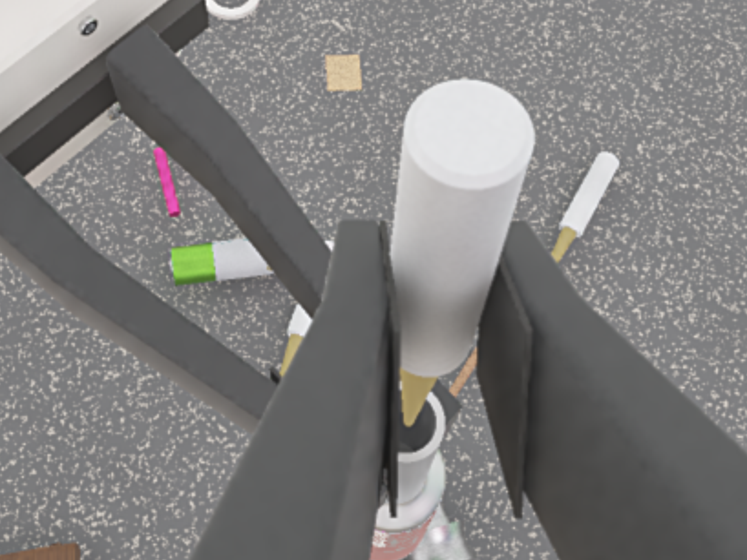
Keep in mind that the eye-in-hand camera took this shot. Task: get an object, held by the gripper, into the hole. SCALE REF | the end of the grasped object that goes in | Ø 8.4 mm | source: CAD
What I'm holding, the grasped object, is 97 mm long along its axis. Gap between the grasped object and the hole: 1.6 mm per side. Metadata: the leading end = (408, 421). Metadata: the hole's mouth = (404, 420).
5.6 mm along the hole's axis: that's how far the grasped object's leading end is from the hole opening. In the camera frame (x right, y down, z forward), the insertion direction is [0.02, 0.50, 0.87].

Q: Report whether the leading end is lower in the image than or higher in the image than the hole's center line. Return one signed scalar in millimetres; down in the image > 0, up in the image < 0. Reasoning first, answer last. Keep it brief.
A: Leading end at (408, 421), hole at (404, 420)
Gap along the axis ≈ 5.6 mm
Pushed straight in, it lands at (406, 428)
Its miss has a component of 8.0 px down in the image
Scale that way ≈ 5.57 px/mm
Offset = 8.0 / 5.57 = 1.4 mm
So: 1.4
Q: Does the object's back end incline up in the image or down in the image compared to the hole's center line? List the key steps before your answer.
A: Leading end at (408, 421)
50 mm back along its center line: (431, 311)
If it were straight, that would be at (432, 329)
The difference has a component of 18.5 px up in the image
At about 7.07 px/mm, that's 18.5 / 7.07 = 2.6 mm
Its back end leans asin(2.6 / 50) = 3° that way, so its leading end points down in the image
So: Up
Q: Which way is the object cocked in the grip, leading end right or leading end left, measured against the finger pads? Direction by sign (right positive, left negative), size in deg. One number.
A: 0
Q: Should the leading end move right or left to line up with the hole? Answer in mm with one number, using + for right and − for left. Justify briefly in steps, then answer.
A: Leading end at (408, 421), hole at (404, 420)
Gap along the axis ≈ 5.6 mm
Pushed straight in, it lands at (406, 428)
Its miss has a component of 1.4 px right
Scale that way ≈ 5.51 px/mm
Offset = 1.4 / 5.51 = 0.3 mm
So: -0.3
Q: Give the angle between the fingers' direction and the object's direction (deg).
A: 48
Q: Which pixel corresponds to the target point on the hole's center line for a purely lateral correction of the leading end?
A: (406, 413)
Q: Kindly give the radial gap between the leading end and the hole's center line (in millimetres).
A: 1.5
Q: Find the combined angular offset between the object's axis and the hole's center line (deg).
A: 3
